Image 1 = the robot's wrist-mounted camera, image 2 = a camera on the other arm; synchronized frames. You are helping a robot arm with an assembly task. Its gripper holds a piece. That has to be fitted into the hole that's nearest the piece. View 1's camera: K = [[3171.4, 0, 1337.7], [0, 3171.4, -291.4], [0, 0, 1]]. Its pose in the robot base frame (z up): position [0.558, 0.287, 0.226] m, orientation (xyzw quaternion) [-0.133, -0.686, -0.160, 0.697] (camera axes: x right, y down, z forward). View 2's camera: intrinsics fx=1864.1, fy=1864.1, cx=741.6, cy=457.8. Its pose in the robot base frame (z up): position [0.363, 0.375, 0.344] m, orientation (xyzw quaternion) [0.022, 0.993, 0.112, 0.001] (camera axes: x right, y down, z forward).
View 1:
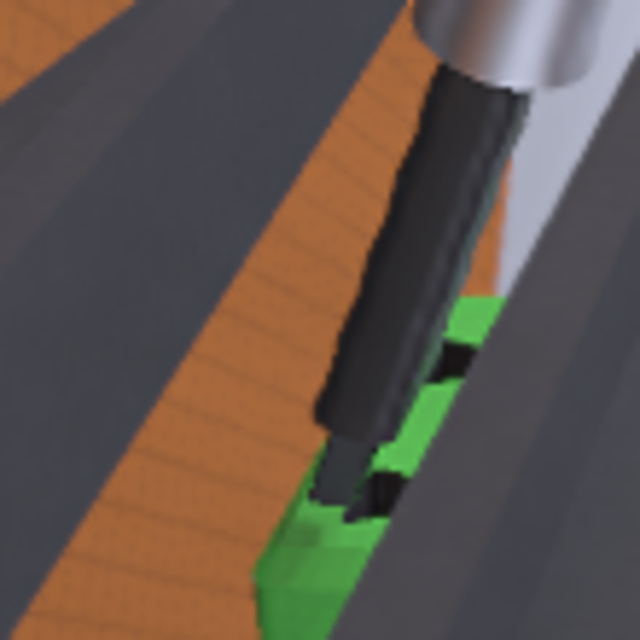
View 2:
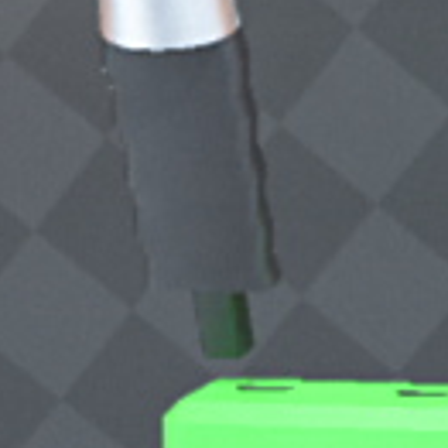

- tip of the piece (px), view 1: (339,484)
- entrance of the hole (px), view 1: (380,495)
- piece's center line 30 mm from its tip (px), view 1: (499,48)
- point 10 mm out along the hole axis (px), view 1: (365,344)
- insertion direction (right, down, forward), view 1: [-0.02, 0.94, 0.34]
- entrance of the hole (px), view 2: (263,388)
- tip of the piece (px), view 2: (225,352)
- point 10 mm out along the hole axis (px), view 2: (261,279)
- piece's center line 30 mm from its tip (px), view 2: (172,38)
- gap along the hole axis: 3 mm
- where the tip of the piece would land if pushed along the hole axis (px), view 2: (226,385)
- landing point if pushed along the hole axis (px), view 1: (343,531)
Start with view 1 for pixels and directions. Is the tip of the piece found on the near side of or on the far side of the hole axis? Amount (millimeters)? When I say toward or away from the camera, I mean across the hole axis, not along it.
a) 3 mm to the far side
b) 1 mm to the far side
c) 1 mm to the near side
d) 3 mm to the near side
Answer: d
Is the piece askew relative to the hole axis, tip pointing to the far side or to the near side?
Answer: far side
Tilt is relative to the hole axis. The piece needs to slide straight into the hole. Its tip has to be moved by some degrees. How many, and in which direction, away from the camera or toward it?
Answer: 8.5 degrees, toward the camera.
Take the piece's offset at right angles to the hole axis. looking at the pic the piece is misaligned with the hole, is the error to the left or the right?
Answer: to the left
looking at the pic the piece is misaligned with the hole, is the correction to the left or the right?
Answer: to the right
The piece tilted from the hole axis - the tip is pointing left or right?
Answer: left
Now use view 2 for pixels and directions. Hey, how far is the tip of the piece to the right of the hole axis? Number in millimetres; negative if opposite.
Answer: -3
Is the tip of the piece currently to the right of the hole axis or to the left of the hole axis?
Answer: left
